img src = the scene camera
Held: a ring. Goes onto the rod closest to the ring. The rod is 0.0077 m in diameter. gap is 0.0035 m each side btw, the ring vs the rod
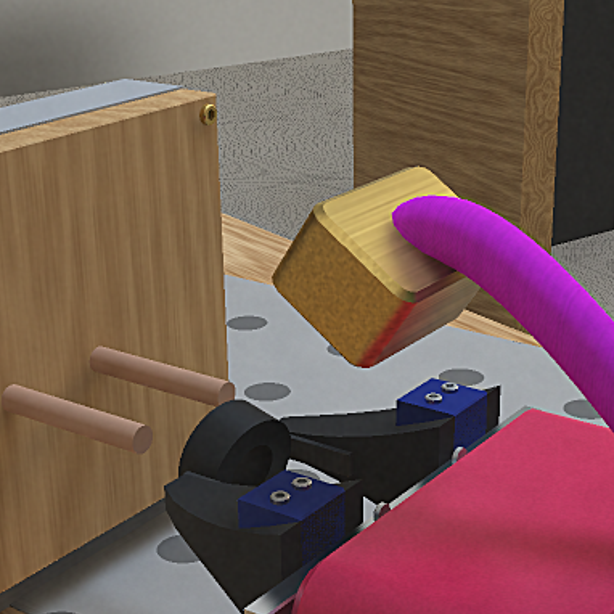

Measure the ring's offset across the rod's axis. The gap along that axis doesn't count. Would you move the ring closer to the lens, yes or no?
Yes
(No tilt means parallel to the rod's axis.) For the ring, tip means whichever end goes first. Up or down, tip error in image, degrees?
Up 13°
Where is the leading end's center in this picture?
(218, 449)
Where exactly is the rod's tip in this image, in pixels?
(142, 439)
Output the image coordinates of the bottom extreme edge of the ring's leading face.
(191, 498)
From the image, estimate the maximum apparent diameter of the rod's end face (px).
30 px
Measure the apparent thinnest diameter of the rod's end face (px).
19 px
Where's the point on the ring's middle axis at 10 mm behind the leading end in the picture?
(246, 467)
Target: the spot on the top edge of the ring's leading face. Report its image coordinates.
(244, 400)
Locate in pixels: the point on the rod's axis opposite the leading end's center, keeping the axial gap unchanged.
(193, 456)
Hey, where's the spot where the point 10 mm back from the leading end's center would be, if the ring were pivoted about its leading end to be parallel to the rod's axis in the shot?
(248, 458)
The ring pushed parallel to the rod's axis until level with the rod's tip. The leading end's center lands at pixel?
(168, 433)
